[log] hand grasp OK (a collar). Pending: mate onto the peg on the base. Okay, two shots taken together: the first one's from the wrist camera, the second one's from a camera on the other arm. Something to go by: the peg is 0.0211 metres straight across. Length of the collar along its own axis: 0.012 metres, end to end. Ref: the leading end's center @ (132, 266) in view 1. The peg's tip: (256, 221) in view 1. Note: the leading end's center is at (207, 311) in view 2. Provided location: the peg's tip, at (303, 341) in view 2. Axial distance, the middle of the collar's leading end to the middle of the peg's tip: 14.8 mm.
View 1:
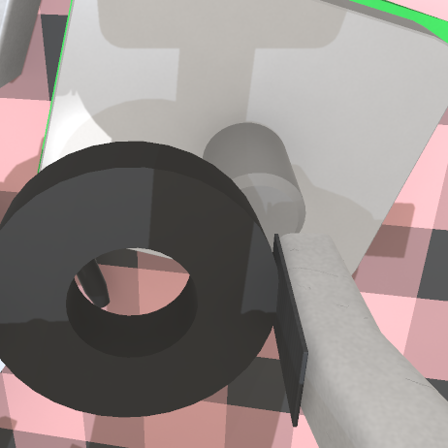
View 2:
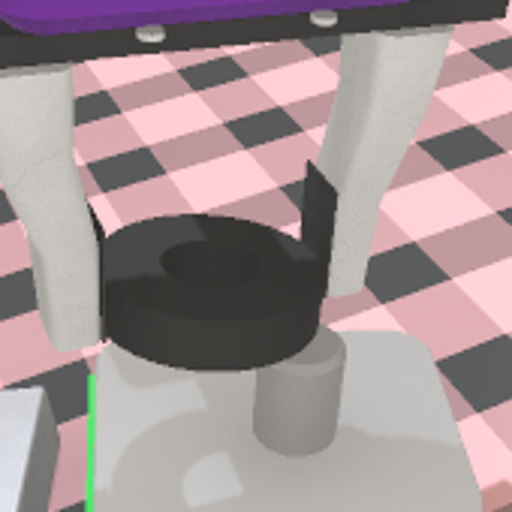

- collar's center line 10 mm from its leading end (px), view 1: (132, 297)
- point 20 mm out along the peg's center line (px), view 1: (269, 283)
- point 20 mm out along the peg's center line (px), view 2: (310, 272)
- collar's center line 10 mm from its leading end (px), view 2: (210, 271)
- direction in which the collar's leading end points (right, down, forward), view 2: [-0.13, 0.90, 0.42]
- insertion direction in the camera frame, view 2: [-0.10, 0.84, 0.54]
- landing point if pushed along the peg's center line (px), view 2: (204, 363)
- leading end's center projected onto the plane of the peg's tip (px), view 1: (137, 222)
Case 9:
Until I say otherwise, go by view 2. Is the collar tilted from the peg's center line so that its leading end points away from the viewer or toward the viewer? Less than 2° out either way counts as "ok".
toward
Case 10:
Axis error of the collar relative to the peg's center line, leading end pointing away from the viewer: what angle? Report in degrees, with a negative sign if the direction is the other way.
-7.4
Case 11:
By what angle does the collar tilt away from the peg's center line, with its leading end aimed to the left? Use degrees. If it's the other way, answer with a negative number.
+1.7
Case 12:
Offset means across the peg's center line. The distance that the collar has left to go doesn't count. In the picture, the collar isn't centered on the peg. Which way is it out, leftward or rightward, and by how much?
Leftward, 22.4 mm
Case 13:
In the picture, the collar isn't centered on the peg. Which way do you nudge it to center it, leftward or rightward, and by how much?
Rightward, 22.4 mm
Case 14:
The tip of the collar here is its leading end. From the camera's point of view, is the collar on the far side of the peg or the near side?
The near side
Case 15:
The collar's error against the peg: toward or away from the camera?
Toward
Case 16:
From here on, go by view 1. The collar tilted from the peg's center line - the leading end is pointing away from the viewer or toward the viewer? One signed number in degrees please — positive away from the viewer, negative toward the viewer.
+5.7
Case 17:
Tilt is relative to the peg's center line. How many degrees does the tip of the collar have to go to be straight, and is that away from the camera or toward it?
5.7°, toward the camera
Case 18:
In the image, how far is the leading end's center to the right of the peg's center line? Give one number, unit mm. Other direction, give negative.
-24.9
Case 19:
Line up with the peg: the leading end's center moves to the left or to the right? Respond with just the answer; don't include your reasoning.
right
